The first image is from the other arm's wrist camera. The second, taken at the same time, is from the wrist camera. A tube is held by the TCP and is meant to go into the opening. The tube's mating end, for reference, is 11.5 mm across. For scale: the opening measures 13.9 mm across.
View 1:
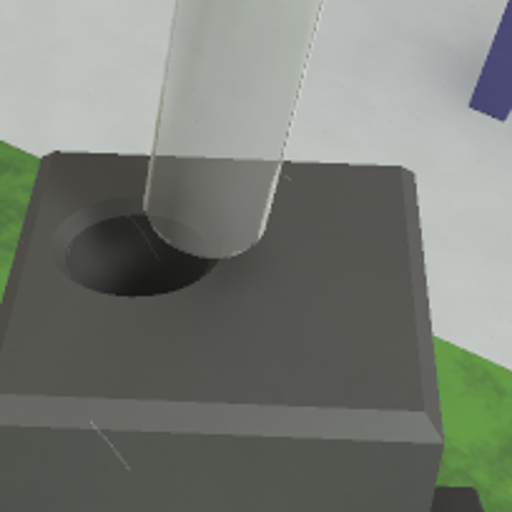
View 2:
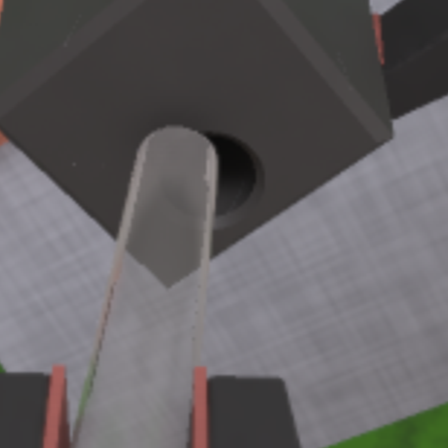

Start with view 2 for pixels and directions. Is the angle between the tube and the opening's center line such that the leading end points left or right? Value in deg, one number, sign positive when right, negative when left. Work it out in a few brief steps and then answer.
Leading end at [177, 164]
50 mm back along its center line: [148, 344]
If it were straight, that would be at [172, 414]
The difference has a component of 23.3 px left
At about 9.09 px/mm, that's 23.3 / 9.09 = 2.6 mm
Its back end leans asin(2.6 / 50) = 3° that way, so its leading end points right
Answer: 3
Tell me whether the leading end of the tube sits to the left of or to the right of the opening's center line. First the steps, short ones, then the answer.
Leading end at [177, 164], opening at [207, 182]
Gap along the axis ≈ 2.7 mm
Pushed straight in, it lands at [177, 153]
Its miss has a component of 30.4 px left
Scale that way ≈ 7.09 px/mm
Offset = 30.4 / 7.09 = 4.3 mm
Answer: left
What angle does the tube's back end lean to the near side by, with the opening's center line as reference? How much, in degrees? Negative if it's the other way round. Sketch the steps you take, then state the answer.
Leading end at [177, 164]
50 mm back along its center line: [148, 344]
If it were straight, that would be at [172, 414]
The difference has a component of 64.1 px to the near side
At about 6.77 px/mm, that's 64.1 / 6.77 = 9.5 mm
Its back end leans asin(9.5 / 50) = 11° that way, so its leading end points to the far side
Answer: 11
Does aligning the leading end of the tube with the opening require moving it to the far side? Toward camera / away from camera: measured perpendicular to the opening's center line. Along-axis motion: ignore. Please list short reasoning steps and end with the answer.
View 2: leading end at [177, 164], opening at [207, 182]
View 1: leading end at [203, 220], opening at [137, 244]
Let g be the gap along the axis, d the offset away from view 2's camera, and s the offset to the right in view 2
s ≈ -4.3 mm
In view 2 it looks -2.5 mm out along the axis: 0.56 g + 0.83 d + 0.02 s = -2.5
In view 1 it looks 1.9 mm out along the axis: 0.83 g + 0.41 d - 0.38 s = 1.9
Solving: g = 2.6 mm, d = -4.7 mm
Answer: yes
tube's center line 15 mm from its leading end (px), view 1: [233, 75]
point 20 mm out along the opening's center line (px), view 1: [124, 34]
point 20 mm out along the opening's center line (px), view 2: [208, 268]
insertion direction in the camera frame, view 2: [0.02, -0.73, 0.68]
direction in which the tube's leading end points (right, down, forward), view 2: [0.07, -0.59, 0.81]
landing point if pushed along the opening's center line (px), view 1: [203, 245]
